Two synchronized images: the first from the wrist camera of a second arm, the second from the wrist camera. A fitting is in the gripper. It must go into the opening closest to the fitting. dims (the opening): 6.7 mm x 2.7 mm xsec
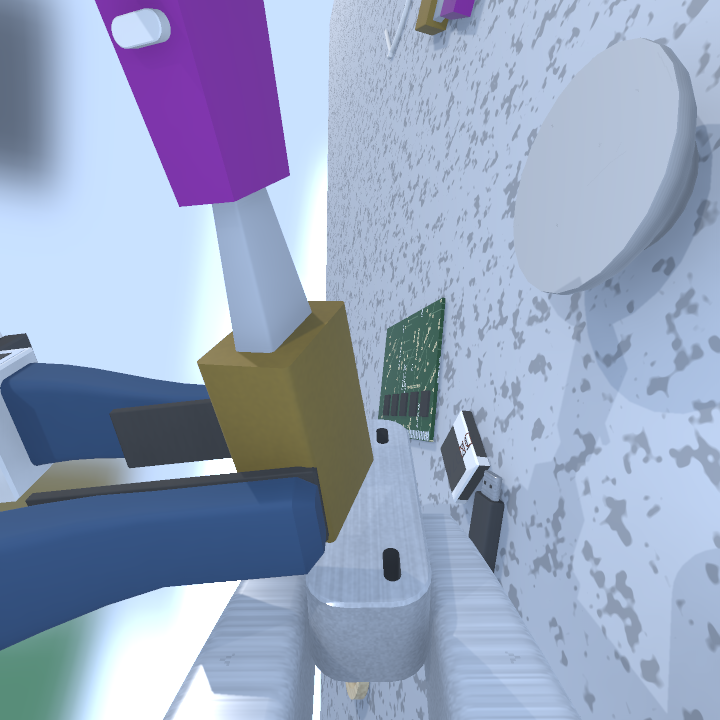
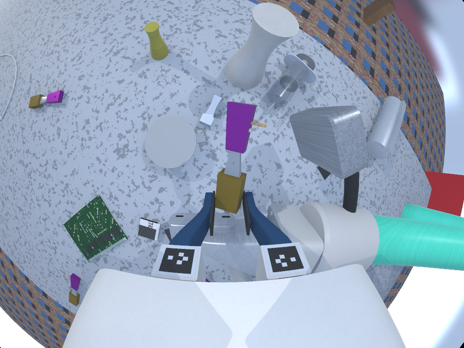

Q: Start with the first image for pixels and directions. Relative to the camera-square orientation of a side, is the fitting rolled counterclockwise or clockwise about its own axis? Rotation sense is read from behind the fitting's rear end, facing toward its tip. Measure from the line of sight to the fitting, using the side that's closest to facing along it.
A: Clockwise
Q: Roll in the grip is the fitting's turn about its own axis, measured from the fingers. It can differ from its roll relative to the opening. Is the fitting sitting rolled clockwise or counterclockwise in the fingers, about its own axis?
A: Clockwise
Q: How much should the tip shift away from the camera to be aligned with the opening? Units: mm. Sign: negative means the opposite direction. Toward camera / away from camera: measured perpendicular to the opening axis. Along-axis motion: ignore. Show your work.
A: The first image: tip at (327, 523), opening at (391, 564)
The second image: tip at (227, 213), opening at (225, 216)
Let g be the gap along the axis, d the offset away from the first image's camera, and s the offset to the right in the first image
s ≈ -9.5 mm
In the first image it looks 5.2 mm out along the axis: 0.7 g + 0.71 d + 0.06 s = 5.2
In the second image it looks 0.8 mm across the axis (right is positive): -1.0 d - 0.01 s = 0.8
Solving: g = 9.0 mm, d = -0.7 mm
So: 0.7
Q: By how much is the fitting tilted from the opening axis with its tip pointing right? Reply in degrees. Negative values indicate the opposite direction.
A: 8
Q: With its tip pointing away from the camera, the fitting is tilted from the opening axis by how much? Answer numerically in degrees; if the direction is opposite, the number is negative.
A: 7
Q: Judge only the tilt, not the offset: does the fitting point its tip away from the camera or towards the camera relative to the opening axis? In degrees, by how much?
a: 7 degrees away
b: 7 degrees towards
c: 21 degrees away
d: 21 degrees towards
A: a
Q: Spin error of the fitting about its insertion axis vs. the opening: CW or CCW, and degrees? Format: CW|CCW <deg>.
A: CW 20
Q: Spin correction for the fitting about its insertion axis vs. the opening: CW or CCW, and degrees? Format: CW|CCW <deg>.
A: CCW 20
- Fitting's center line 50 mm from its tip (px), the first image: (231, 165)
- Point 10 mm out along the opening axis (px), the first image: (392, 511)
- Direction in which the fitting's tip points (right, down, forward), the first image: [0.16, 0.87, 0.48]
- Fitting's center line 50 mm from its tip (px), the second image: (236, 146)
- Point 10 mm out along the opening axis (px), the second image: (225, 205)
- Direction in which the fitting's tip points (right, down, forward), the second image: [-0.12, 0.89, 0.43]
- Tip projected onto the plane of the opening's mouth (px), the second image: (227, 223)
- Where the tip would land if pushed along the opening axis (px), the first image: (329, 568)
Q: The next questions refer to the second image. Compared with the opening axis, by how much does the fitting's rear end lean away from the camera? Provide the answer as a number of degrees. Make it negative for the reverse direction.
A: -8
